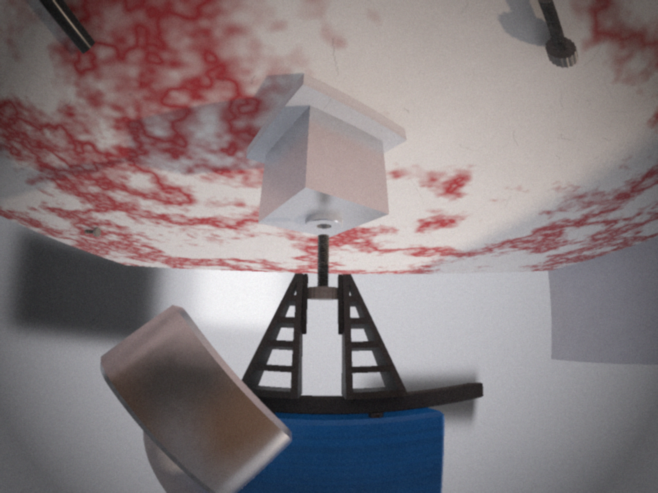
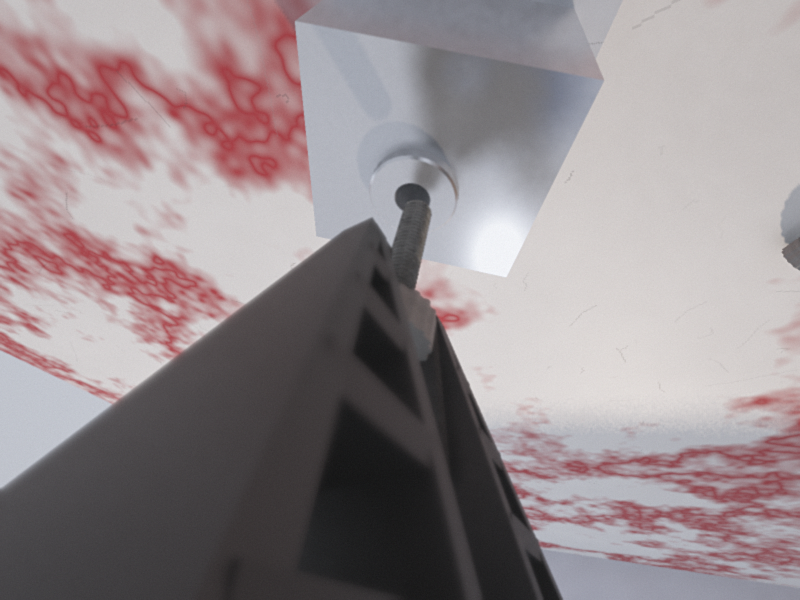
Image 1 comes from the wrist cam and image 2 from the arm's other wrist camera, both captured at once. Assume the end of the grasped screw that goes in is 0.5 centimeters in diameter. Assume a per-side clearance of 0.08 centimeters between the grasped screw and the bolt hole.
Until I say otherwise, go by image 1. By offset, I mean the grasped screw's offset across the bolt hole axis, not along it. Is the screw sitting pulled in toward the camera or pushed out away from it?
Pulled in toward the camera, 2 mm.
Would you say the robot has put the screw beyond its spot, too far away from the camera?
No
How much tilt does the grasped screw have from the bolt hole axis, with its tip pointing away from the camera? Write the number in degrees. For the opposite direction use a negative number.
0
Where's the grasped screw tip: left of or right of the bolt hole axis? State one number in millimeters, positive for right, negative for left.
0
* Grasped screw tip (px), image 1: [323, 235]
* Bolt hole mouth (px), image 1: [323, 226]
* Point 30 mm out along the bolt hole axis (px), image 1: [323, 297]
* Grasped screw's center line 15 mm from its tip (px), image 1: [323, 271]
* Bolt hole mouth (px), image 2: [412, 199]
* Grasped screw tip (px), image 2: [417, 211]
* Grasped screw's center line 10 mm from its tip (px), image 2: [406, 252]
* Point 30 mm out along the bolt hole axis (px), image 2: [372, 337]
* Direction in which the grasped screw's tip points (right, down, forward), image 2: [0.19, -0.76, 0.62]
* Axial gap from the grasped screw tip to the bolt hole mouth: 5 mm
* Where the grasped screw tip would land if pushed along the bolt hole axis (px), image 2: [421, 195]
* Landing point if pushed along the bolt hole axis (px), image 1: [323, 224]
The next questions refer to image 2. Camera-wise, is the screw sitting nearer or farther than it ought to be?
nearer
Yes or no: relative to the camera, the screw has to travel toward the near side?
No
